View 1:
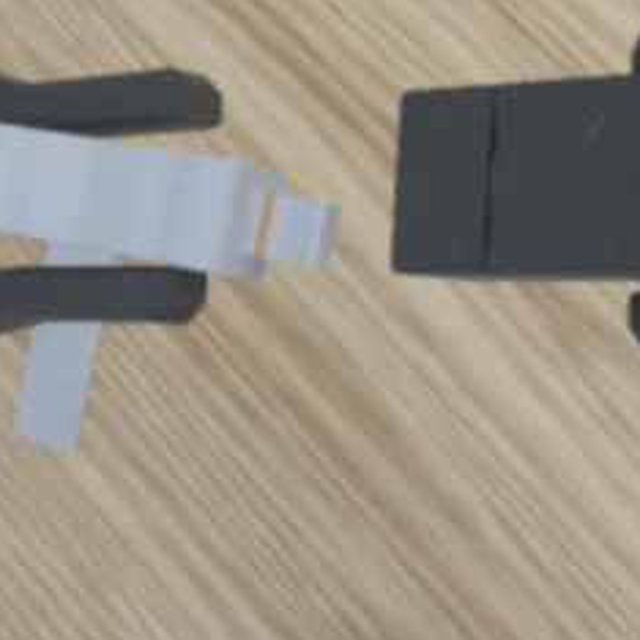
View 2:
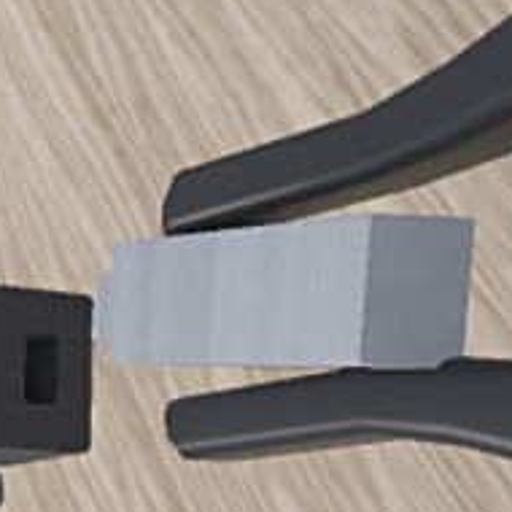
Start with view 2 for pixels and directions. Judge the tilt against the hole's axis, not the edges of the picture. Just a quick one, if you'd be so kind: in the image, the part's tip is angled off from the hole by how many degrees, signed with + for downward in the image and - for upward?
-6.1°
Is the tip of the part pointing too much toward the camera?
No
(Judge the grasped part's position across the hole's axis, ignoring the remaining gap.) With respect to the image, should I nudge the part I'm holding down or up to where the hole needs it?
down
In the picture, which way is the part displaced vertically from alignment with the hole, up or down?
Up
